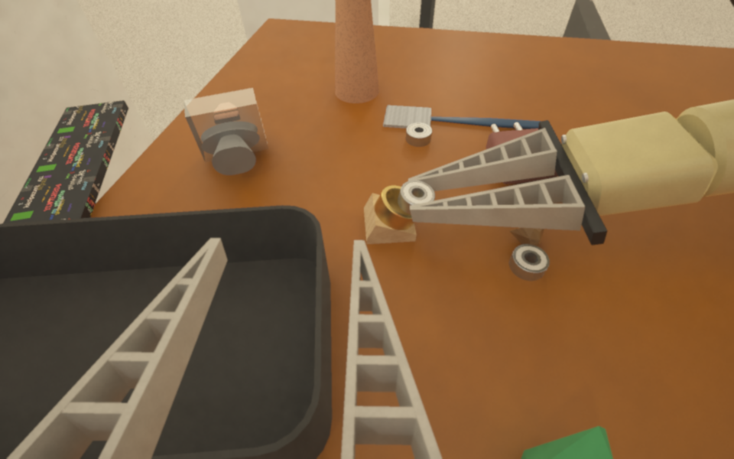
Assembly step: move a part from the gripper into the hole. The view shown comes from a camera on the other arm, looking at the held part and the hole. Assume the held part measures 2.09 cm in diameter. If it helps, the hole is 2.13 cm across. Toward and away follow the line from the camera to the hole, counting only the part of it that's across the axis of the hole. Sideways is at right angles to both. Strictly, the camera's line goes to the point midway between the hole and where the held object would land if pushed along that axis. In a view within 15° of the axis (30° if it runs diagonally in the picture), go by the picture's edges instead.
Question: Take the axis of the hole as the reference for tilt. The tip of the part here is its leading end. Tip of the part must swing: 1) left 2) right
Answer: 1
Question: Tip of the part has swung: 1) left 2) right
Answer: 2
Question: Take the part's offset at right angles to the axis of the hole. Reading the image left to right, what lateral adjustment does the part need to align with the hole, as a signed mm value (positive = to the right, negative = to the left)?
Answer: -6.7 mm
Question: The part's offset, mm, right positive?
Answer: 6.7 mm
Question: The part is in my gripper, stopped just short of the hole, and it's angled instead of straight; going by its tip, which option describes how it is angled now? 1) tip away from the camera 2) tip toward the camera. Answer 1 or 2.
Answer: 1
